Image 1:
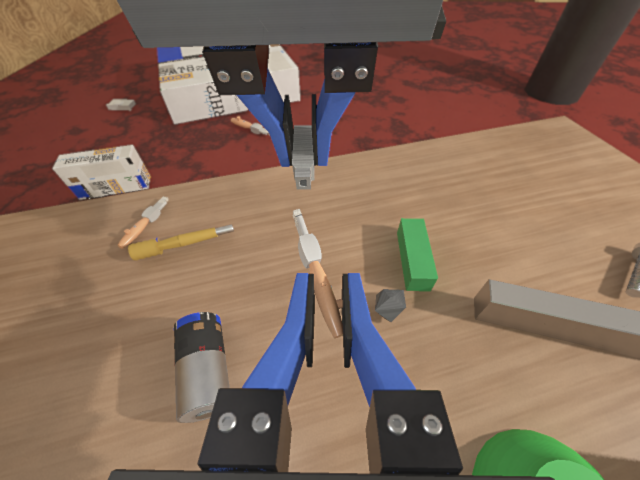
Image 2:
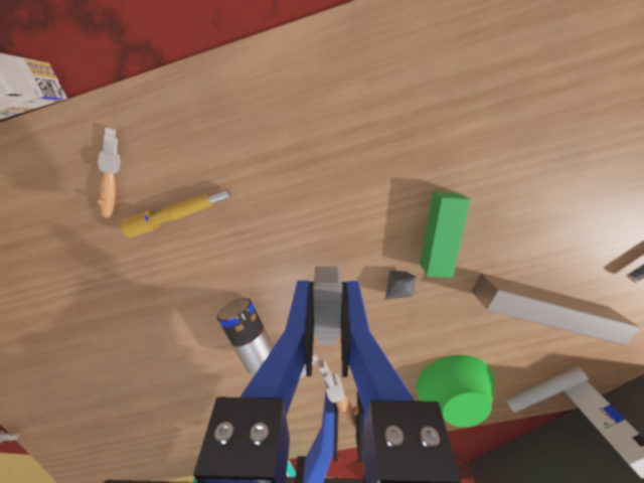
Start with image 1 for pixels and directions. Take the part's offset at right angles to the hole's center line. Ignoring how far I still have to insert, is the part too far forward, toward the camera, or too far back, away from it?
It's too far forward.

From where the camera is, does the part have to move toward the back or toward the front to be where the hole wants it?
back

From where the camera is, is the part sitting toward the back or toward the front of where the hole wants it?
front

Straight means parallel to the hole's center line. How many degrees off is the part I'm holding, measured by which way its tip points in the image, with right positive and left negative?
-18.3°

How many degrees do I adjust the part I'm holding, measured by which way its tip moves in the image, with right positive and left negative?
18.3°

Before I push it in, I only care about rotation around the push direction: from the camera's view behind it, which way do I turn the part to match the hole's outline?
Counterclockwise

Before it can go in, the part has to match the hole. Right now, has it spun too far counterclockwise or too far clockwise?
clockwise

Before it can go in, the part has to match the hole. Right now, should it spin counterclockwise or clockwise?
counterclockwise

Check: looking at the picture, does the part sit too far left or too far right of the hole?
Too far left

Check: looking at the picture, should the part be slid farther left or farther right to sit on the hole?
Farther right
